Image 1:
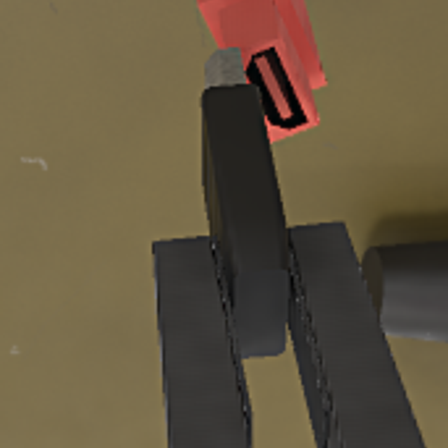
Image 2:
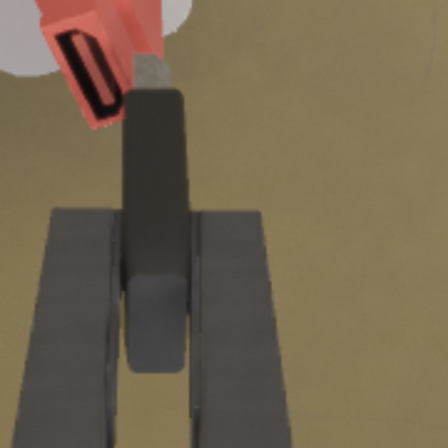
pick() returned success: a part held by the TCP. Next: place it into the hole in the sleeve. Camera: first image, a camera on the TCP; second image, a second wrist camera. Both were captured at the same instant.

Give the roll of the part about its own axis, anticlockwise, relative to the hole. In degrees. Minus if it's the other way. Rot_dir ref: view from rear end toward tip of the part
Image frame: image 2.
-21
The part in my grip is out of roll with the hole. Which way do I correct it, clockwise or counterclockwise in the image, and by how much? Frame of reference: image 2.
Counterclockwise, by 21°.
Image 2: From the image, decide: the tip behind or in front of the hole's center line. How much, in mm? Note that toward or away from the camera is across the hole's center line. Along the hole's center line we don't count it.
2.4 mm behind
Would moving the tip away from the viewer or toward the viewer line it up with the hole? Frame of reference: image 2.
Toward
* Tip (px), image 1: [221, 90]
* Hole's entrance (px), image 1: [274, 92]
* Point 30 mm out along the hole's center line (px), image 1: [311, 253]
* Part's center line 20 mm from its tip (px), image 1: [239, 196]
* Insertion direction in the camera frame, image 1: [-0.06, -0.76, 0.65]
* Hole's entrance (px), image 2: [93, 73]
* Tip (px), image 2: [151, 98]
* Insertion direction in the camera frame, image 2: [-0.02, -0.65, 0.76]
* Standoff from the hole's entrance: 1.7 mm
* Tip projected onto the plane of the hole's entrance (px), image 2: [151, 90]
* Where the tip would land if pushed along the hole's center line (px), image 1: [219, 82]
